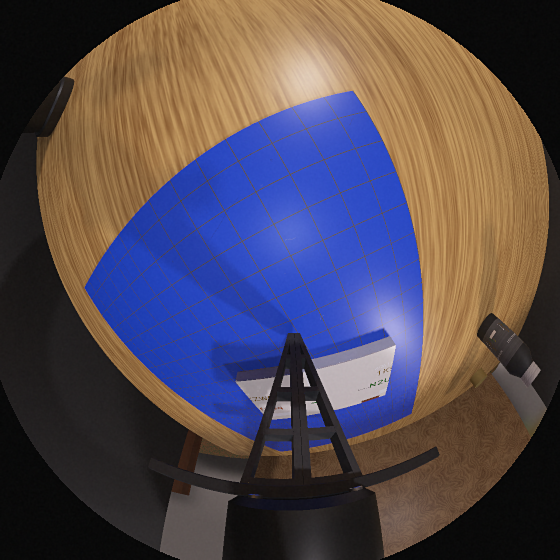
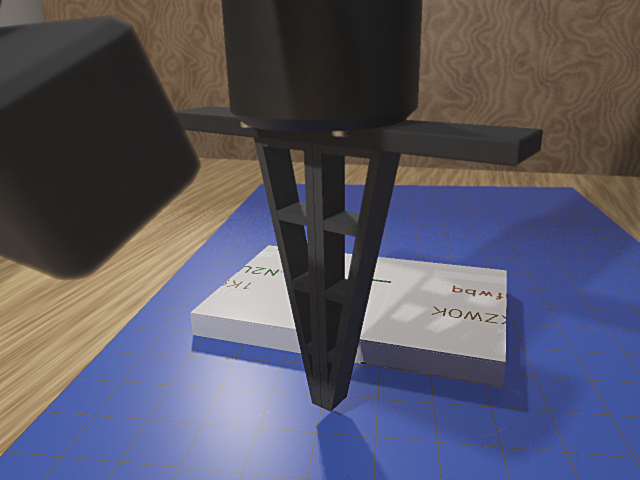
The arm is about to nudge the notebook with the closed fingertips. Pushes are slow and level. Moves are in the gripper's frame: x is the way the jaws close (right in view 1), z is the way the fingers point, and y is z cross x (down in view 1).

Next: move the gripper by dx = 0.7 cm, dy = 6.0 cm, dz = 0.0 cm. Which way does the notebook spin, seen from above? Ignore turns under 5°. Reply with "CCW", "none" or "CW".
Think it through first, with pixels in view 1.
The push goes from (293, 338) to (296, 382).
In view 1, it goes mostly down.
The center of mass is at (321, 390).
The push's line passes left of the center of mass.
Pushing down, left of the center of mass, turns it counterclockwise.
Answer: CCW

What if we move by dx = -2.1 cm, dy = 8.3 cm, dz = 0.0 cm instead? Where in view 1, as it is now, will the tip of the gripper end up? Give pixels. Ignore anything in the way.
(268, 394)

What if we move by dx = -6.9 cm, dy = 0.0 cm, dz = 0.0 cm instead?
(203, 333)
